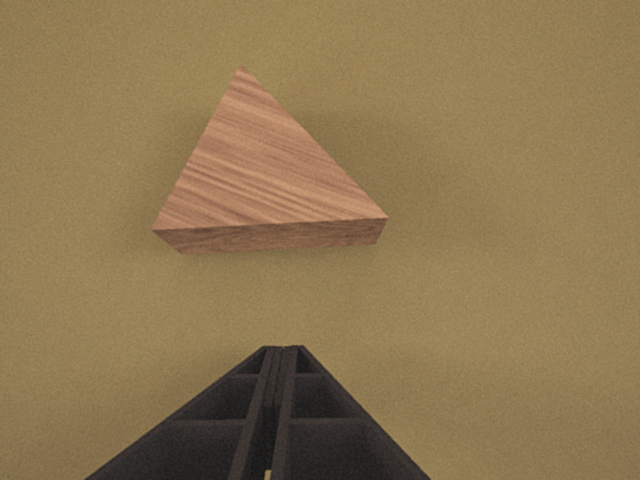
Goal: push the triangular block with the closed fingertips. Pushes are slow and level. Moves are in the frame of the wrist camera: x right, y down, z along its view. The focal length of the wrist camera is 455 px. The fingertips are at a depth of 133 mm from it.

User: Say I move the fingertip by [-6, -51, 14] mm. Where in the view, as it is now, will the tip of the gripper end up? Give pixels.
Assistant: [268, 201]

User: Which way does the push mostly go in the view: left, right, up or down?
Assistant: up

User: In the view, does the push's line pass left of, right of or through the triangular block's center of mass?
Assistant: Through it

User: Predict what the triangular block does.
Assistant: It slides along with almost no turn.

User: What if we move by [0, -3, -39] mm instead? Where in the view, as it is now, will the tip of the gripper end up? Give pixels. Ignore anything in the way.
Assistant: [269, 409]
